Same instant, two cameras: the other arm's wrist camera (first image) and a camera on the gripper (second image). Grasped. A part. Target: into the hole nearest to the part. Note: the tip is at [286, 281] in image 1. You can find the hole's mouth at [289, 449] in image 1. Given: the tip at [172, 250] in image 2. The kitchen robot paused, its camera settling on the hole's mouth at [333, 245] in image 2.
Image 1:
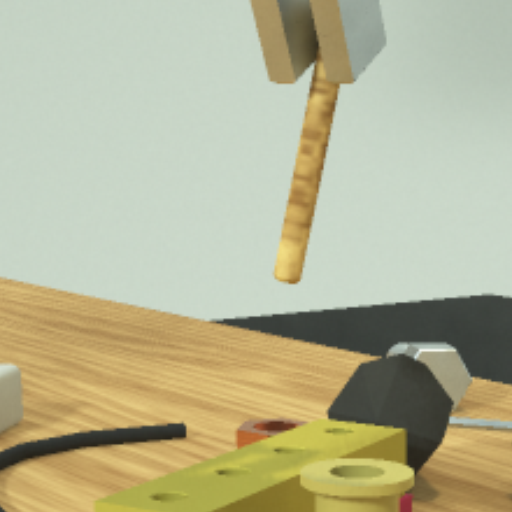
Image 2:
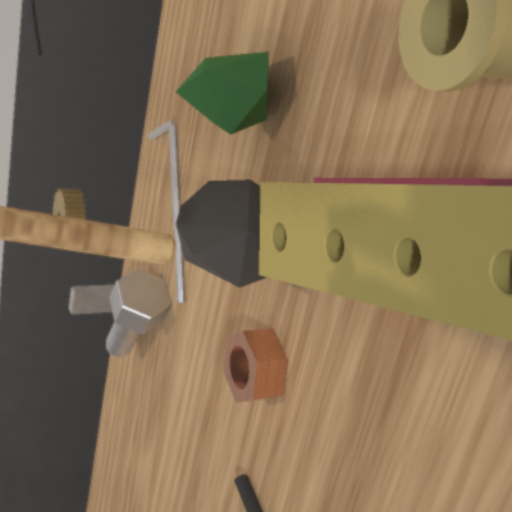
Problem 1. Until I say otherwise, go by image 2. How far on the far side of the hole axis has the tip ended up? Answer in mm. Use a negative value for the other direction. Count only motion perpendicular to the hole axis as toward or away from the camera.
-1.3
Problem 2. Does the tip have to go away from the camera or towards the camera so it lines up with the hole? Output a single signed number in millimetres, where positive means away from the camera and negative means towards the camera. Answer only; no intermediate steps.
1.3
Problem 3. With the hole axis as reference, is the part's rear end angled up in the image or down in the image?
Up
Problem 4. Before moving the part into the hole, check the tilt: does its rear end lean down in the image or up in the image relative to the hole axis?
Up
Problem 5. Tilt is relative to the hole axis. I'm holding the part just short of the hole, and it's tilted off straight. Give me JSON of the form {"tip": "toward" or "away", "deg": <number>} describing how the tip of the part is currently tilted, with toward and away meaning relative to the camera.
{"tip": "toward", "deg": 6}
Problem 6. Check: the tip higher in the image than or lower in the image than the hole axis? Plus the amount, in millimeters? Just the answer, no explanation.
Lower, 0.1 mm
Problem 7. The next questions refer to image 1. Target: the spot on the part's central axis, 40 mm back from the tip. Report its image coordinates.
[325, 84]
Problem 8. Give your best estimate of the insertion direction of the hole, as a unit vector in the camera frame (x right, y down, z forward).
[-0.01, 0.96, 0.27]
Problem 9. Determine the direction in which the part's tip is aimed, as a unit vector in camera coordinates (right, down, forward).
[-0.21, 0.95, 0.24]
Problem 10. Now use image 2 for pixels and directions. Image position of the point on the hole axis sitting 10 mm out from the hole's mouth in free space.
[291, 246]
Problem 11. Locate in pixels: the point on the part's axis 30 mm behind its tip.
[7, 223]
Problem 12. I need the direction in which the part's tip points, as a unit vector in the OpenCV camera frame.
[0.95, 0.17, 0.26]
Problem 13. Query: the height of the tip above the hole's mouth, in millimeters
35.8 mm
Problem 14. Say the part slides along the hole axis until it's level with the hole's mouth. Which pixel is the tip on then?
[337, 246]
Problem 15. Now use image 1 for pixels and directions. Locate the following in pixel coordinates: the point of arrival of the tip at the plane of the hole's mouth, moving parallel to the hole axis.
[286, 450]
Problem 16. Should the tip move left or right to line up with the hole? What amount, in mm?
Right, 0.7 mm
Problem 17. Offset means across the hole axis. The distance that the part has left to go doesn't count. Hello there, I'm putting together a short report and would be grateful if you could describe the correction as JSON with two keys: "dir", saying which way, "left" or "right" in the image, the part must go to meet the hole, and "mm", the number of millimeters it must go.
{"dir": "right", "mm": 0.7}
